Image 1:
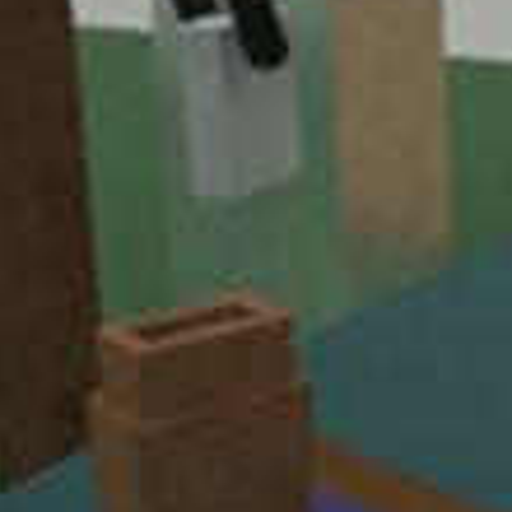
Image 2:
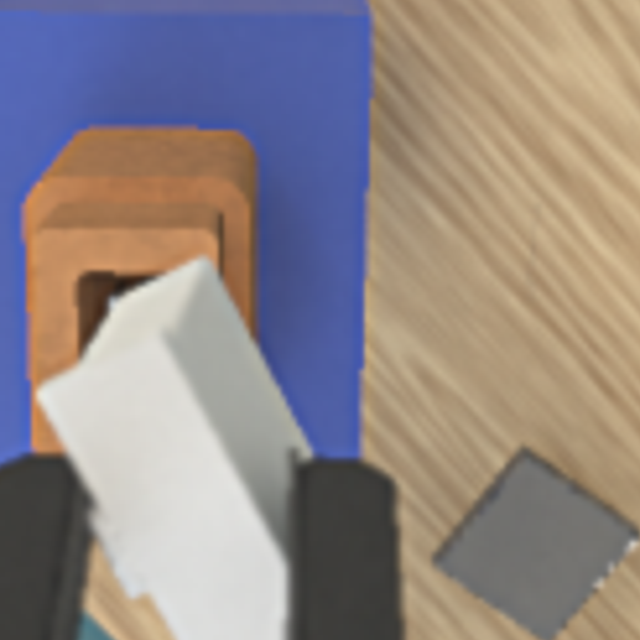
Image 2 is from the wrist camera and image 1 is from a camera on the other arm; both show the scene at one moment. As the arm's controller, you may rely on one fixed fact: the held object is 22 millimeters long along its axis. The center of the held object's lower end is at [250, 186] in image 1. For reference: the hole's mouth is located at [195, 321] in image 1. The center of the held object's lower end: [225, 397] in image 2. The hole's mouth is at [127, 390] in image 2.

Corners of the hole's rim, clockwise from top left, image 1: [124, 329], [238, 302], [264, 314], [148, 342]
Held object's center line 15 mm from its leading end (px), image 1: [240, 73]
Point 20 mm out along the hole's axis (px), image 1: [184, 180]
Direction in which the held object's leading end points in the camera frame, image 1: [0.05, 0.97, 0.24]
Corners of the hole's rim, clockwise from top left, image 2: [75, 271], [174, 272], [176, 504], [82, 502]
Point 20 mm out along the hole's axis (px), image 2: [98, 479]
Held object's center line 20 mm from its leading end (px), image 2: [190, 508]
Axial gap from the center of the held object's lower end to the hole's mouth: 19.7 mm
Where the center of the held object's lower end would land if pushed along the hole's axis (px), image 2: [236, 319]
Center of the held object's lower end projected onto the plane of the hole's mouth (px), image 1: [259, 327]
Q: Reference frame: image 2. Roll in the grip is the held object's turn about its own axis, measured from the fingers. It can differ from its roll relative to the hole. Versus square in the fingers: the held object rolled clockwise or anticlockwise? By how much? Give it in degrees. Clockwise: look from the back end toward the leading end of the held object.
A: Anticlockwise, 28.0°
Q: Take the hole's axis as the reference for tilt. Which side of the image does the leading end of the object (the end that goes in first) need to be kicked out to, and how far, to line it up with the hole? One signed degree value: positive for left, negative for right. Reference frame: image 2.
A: 2.8°
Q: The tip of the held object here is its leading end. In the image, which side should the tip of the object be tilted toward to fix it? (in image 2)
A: Left
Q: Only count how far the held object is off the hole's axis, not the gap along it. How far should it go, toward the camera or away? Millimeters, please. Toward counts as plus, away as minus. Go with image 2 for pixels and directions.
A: -7.1 mm
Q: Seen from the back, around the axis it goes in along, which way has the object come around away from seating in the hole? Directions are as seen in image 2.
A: Counterclockwise
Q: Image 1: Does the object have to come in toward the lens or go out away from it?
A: out
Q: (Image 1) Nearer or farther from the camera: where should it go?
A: farther
